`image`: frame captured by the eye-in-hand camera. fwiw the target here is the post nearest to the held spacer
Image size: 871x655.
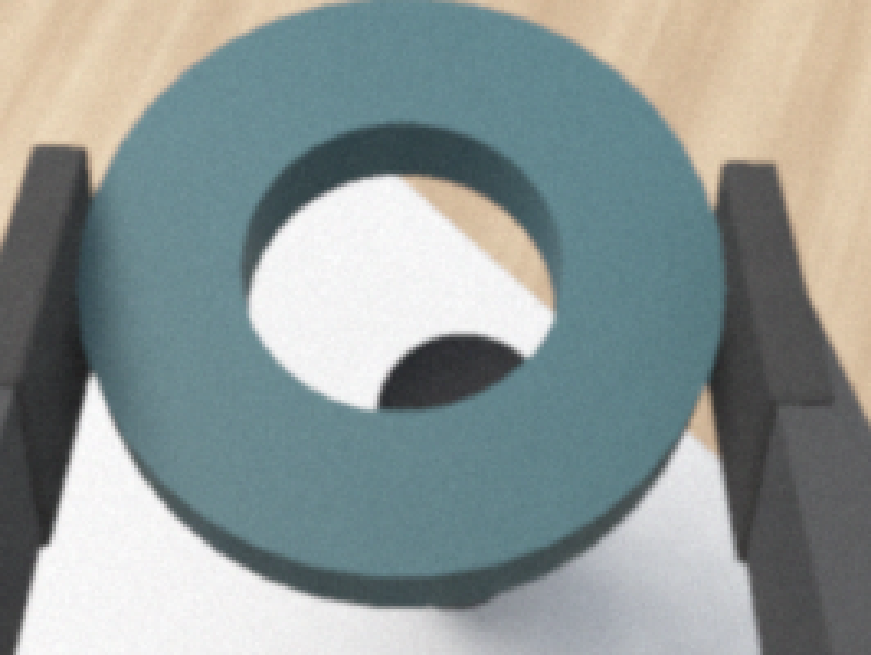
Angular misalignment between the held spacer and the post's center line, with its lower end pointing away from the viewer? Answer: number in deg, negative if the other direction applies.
-2
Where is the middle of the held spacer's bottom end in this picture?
(402, 309)
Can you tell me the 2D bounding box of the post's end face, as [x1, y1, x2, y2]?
[374, 332, 553, 502]
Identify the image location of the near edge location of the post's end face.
(460, 503)
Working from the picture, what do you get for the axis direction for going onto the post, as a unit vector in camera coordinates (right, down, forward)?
[-0.02, 0.43, 0.90]
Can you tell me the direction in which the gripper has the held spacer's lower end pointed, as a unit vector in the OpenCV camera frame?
[-0.02, 0.47, 0.88]
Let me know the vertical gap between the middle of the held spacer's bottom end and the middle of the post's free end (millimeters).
30 mm
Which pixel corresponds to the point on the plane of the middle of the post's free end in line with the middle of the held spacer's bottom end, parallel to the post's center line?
(402, 414)
